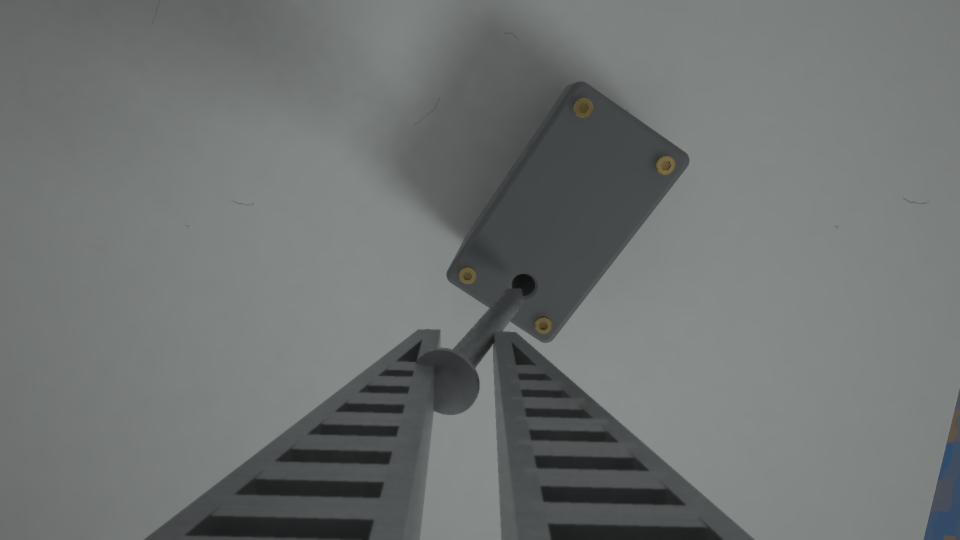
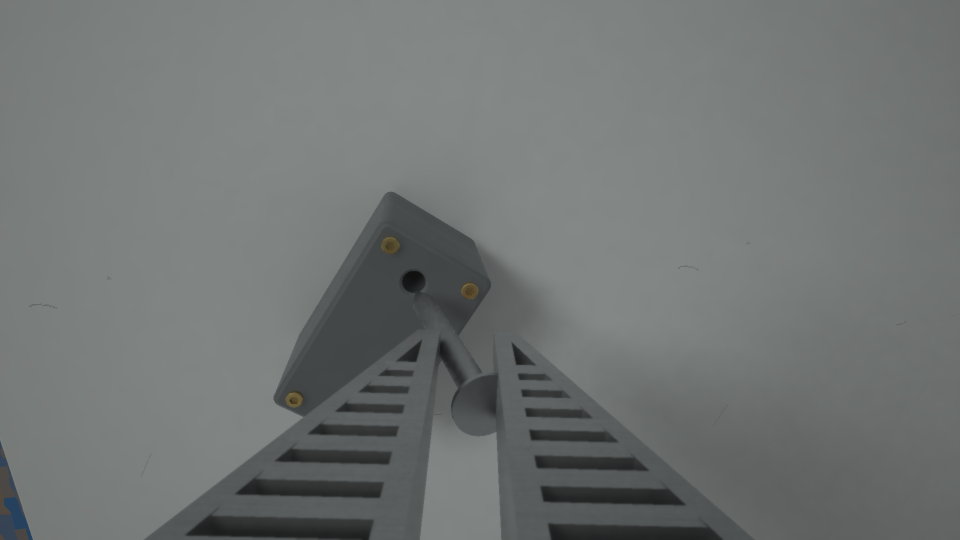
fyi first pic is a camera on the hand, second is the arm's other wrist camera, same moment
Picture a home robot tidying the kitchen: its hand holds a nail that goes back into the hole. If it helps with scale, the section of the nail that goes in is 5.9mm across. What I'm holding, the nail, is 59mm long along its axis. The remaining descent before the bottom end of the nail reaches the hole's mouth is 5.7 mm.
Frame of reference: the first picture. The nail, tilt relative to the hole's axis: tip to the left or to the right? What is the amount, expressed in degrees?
right, 12°
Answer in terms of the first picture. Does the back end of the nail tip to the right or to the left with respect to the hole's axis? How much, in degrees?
left, 12°
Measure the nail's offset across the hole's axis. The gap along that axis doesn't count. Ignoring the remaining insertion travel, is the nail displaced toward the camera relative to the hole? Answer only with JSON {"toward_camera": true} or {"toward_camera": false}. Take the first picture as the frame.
{"toward_camera": true}
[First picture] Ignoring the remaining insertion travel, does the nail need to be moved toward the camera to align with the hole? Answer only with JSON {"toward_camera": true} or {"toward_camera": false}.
{"toward_camera": false}
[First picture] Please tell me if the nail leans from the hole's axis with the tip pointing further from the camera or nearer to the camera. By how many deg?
0°
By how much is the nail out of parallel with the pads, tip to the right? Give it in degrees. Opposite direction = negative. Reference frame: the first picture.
18
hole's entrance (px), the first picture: (523,285)
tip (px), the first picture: (520,289)
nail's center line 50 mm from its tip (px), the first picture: (460,362)
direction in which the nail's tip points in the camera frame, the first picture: [0.30, -0.26, 0.92]
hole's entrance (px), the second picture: (413,282)
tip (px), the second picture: (416,292)
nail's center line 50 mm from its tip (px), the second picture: (471,381)
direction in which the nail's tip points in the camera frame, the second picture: [-0.31, -0.32, 0.89]
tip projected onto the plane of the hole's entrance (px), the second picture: (416,285)
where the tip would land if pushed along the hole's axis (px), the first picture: (521,283)
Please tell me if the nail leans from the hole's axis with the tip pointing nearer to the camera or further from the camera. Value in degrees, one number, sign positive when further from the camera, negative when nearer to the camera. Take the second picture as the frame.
-1
